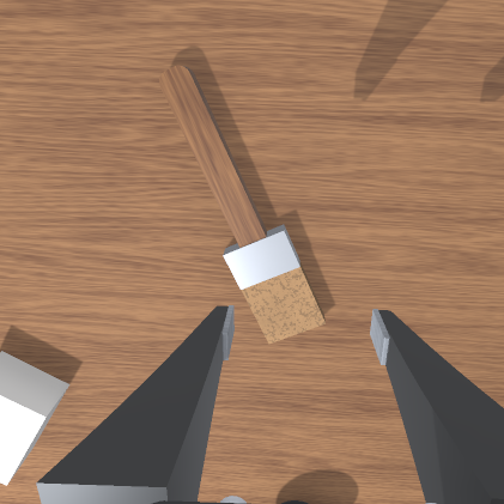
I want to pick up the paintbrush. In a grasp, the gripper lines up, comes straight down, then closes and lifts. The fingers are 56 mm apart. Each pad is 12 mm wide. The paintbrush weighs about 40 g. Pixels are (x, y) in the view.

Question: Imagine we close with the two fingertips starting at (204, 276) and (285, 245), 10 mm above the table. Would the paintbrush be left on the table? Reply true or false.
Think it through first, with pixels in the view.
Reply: Way in: a finger hits the paintbrush at (291, 253).
Answer: true
